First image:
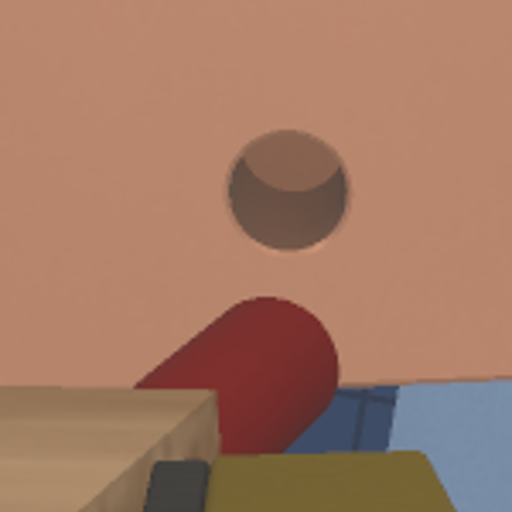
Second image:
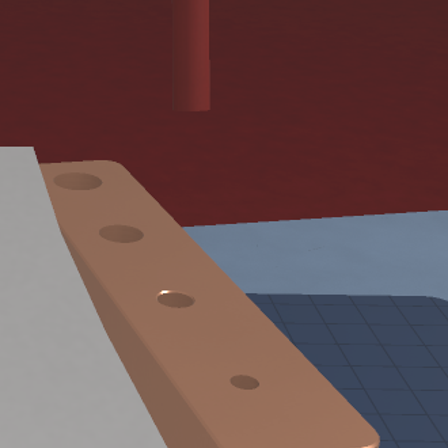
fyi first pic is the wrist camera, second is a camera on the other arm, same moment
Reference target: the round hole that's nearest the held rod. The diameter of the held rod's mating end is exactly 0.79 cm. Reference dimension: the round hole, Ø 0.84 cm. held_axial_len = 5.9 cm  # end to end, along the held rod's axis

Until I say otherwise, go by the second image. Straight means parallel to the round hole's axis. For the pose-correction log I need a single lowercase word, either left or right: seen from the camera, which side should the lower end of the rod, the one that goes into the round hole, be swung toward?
left
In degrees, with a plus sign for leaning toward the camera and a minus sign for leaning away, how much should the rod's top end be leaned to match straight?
+14°
